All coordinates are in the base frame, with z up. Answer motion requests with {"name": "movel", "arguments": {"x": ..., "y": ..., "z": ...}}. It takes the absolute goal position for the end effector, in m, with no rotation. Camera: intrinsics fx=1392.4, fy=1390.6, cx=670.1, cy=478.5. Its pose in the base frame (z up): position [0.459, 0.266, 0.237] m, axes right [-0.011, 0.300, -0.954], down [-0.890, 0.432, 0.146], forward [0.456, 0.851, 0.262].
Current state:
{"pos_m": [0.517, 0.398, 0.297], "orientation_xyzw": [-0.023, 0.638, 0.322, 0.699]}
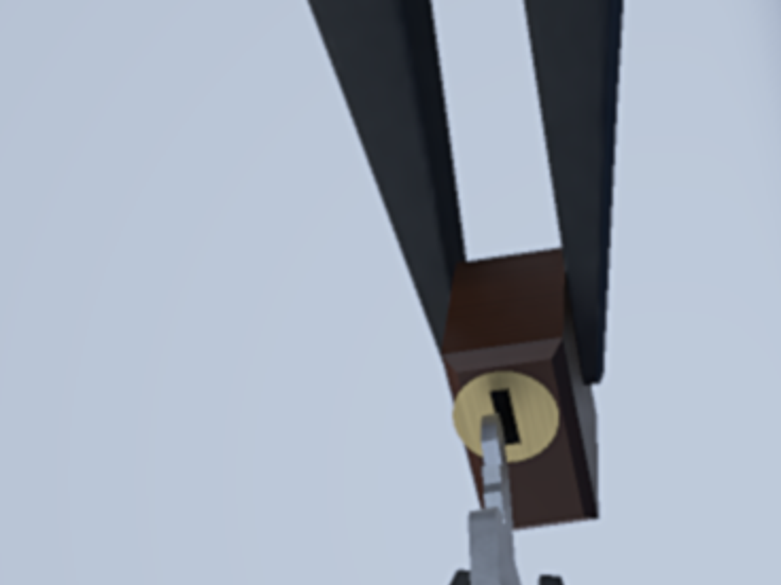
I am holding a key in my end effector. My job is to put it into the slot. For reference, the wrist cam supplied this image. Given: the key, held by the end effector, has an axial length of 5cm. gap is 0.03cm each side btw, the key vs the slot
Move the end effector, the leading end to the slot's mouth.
{"name": "movel", "arguments": {"x": 0.520, "y": 0.402, "z": 0.297}}
